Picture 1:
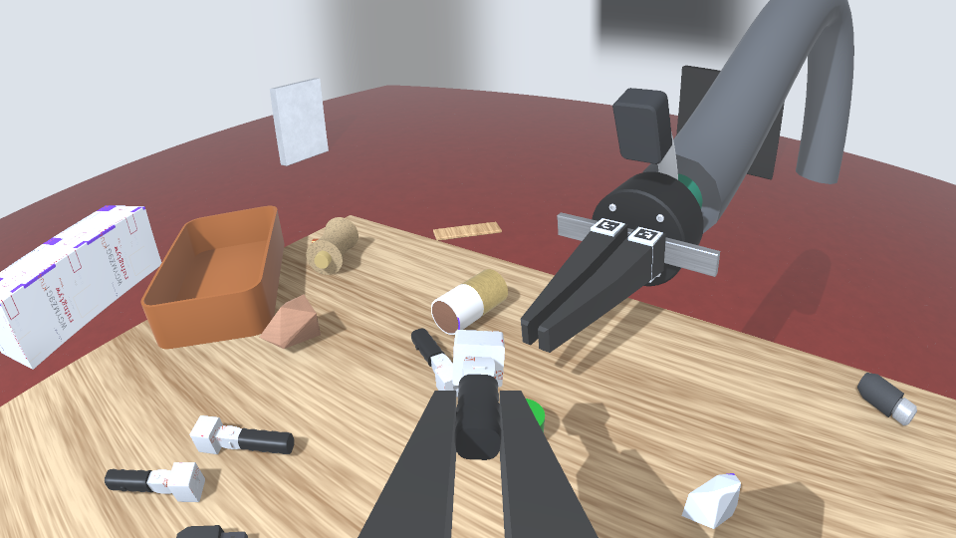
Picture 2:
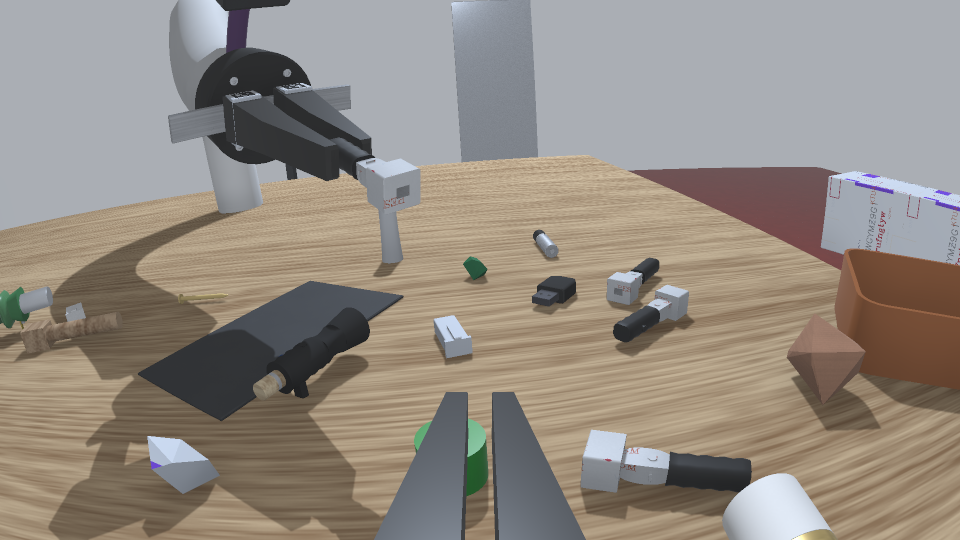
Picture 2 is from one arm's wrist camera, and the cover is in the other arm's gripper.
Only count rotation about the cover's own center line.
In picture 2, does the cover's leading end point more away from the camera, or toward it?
toward

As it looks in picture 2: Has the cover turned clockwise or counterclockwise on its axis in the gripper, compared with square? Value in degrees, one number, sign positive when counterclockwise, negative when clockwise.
2.8

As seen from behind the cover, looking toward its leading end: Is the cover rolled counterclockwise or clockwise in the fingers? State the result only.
clockwise
